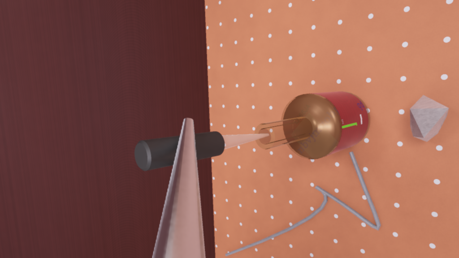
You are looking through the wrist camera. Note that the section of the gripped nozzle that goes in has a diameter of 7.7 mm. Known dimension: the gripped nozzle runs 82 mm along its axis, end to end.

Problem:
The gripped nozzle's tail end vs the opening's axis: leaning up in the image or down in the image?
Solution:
Up
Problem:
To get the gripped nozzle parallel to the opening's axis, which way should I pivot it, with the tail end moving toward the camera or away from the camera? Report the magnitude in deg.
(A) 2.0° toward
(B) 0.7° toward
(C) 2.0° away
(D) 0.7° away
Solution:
C
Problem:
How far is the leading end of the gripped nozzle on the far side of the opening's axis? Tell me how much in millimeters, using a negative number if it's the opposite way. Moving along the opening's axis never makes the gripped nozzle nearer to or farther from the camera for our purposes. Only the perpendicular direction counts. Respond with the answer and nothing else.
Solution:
-3.3
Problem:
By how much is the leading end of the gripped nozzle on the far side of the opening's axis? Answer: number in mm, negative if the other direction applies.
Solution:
-3.3
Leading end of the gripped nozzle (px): (268, 134)
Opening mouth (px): (264, 136)
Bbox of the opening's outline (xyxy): [258, 128, 270, 144]
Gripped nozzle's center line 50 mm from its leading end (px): (204, 145)
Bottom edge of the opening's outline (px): (266, 144)
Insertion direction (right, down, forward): [0.72, -0.12, 0.68]
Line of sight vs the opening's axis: 40.1°
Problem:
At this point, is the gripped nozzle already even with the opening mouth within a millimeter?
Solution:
Yes
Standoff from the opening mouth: 0.1 mm
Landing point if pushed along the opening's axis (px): (268, 134)
